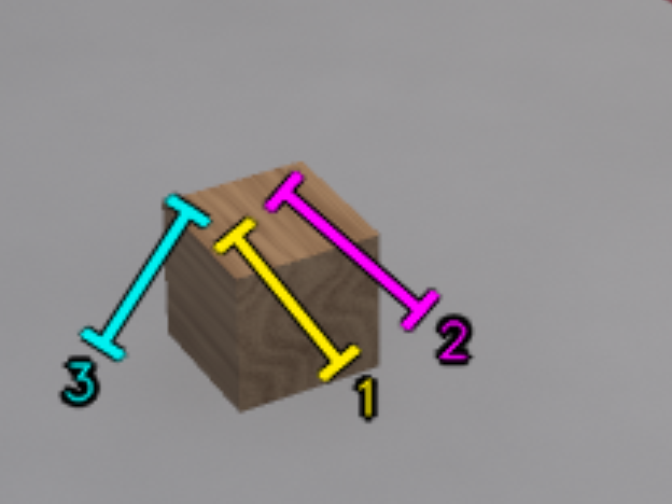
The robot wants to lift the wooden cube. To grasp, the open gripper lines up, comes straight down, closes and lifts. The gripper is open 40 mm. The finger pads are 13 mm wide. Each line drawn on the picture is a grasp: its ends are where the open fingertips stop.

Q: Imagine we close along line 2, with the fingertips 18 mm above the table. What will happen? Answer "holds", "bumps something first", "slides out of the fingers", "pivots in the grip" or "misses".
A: holds
